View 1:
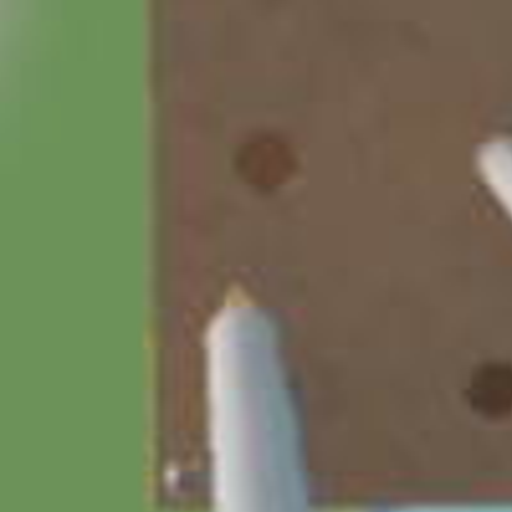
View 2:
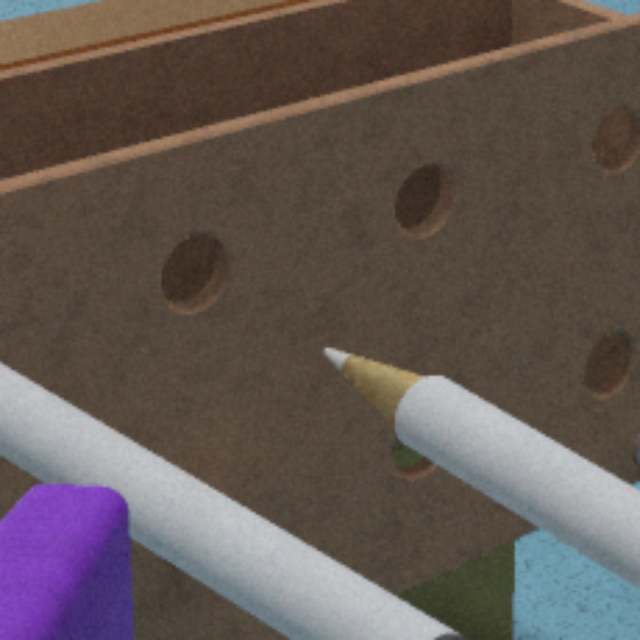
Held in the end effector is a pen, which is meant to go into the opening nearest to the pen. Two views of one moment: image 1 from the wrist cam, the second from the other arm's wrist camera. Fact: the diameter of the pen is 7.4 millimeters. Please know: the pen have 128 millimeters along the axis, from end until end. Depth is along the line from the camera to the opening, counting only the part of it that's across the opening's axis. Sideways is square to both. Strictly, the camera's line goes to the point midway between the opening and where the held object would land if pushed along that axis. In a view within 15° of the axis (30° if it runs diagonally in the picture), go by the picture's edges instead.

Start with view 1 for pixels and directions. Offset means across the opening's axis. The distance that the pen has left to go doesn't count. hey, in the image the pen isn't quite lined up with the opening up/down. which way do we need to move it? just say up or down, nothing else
up

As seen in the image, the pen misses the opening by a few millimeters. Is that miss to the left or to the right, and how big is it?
To the left, 5.0 mm

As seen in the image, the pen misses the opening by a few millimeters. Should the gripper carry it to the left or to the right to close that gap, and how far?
To the right, 5.0 mm

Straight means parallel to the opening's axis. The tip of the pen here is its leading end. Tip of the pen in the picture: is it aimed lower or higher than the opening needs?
higher

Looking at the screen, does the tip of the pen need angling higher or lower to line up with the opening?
Lower
